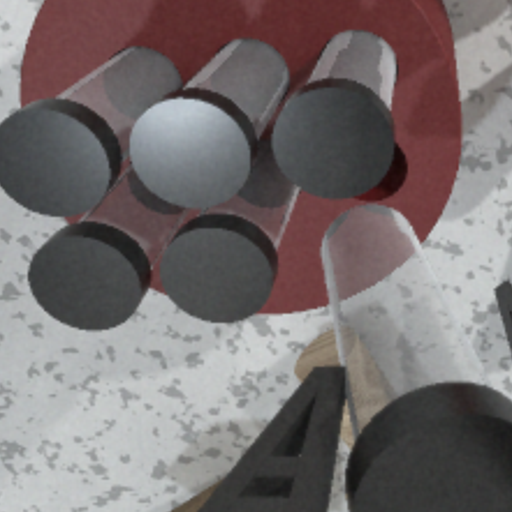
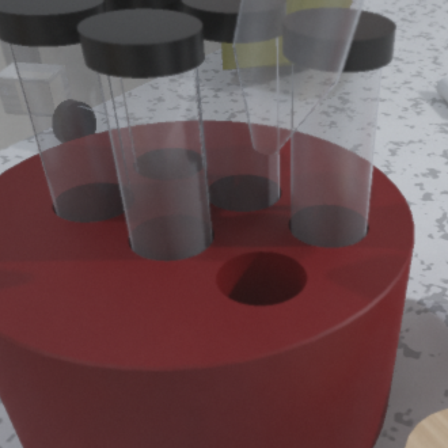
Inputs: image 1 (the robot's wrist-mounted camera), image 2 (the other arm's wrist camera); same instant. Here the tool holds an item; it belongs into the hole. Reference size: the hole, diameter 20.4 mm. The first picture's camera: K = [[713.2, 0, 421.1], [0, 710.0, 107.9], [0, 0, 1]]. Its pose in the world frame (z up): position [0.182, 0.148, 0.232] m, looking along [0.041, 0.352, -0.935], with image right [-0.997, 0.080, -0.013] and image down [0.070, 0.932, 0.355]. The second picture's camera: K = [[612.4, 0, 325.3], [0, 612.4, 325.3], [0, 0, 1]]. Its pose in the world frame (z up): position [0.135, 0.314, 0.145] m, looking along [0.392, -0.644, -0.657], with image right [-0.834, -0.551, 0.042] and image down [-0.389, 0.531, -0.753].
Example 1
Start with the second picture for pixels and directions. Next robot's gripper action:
Swing the item's back end 14° to the left and 4° away from the viewer, pivoting on its tip. Move the item 1 mm to the left and 1 mm toward the viewer. Then slide it straight in.
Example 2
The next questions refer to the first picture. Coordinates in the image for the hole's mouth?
(369, 167)
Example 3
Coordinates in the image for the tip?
(358, 217)
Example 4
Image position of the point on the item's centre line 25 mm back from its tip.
(374, 265)
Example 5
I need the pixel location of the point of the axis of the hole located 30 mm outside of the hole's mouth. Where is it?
(358, 225)
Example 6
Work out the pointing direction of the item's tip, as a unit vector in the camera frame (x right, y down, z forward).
[-0.21, -0.23, 0.95]
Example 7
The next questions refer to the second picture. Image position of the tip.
(265, 148)
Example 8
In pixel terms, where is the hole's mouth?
(261, 277)
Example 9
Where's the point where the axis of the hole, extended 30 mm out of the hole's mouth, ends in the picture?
(257, 151)
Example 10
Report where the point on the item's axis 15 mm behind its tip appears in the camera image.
(284, 73)
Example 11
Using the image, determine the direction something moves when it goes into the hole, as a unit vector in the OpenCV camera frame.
[-0.04, 0.75, 0.66]
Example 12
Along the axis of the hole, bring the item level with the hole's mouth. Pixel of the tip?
(268, 273)
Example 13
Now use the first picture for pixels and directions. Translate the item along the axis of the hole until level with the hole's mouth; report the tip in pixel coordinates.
(369, 160)
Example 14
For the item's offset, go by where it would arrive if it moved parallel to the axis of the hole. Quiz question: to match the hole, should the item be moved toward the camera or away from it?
Away from it
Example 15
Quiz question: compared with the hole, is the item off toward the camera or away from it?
Toward it
